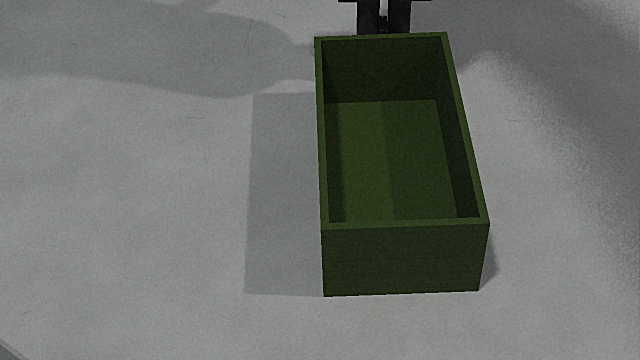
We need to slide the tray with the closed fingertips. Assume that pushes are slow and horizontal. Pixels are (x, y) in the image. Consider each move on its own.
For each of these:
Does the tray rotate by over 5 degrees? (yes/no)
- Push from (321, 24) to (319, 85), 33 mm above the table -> yes
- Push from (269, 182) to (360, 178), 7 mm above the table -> no
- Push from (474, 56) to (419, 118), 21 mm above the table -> yes
